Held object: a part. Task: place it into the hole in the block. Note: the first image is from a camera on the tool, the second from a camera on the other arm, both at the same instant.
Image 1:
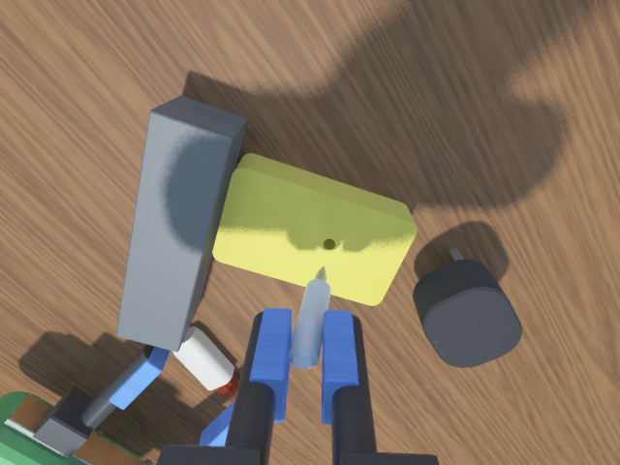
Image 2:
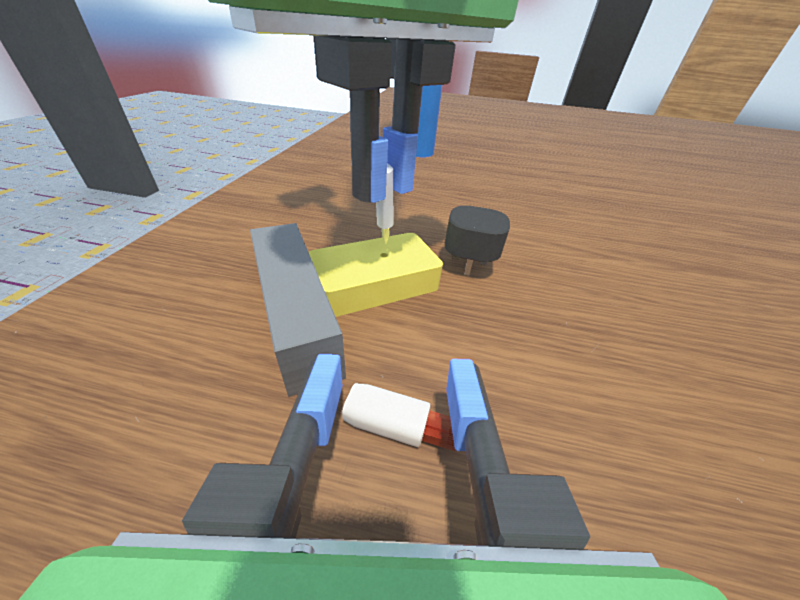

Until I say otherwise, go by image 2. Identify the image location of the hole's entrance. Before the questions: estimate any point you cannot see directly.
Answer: (384, 255)

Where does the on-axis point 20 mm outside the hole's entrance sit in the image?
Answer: (385, 229)

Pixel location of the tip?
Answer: (385, 243)

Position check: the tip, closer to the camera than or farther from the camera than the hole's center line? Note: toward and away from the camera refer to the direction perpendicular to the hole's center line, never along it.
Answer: closer

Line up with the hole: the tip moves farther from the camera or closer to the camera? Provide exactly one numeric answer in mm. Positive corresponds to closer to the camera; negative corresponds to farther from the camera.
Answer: -4.7

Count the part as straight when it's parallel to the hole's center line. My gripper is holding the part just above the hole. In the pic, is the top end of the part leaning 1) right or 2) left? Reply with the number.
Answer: 2

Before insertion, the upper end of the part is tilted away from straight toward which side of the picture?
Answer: Left

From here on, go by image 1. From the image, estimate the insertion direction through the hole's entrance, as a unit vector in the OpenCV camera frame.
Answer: [0.02, -0.47, 0.88]

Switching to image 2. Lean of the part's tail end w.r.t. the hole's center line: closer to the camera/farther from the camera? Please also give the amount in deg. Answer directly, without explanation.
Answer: closer, 7 degrees

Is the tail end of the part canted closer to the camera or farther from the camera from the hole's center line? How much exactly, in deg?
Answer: closer, 7 degrees

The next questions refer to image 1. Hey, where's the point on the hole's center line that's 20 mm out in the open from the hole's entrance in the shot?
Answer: (330, 268)

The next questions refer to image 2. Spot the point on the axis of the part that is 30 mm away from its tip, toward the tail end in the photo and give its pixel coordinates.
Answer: (384, 202)

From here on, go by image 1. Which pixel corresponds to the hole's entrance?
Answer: (329, 244)

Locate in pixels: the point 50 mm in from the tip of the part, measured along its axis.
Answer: (303, 356)

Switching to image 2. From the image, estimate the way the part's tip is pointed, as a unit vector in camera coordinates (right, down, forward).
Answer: [-0.01, 0.66, 0.75]

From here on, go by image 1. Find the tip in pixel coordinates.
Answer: (323, 266)

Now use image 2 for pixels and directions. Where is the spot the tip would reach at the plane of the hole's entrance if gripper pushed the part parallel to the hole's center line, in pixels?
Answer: (385, 259)

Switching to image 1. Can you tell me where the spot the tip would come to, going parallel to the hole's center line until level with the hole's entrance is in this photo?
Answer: (323, 252)

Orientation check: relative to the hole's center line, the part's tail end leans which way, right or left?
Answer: left

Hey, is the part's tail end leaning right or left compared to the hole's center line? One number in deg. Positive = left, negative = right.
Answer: 7
